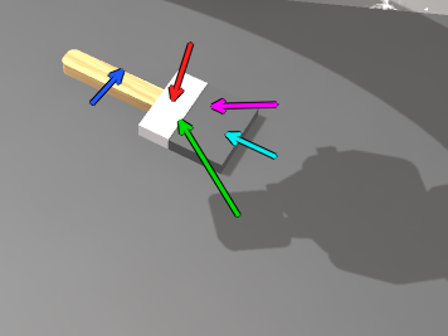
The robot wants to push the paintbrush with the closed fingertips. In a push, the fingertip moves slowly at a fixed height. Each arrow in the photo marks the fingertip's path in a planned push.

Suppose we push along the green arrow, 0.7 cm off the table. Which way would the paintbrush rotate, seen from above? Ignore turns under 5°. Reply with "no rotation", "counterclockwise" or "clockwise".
counterclockwise
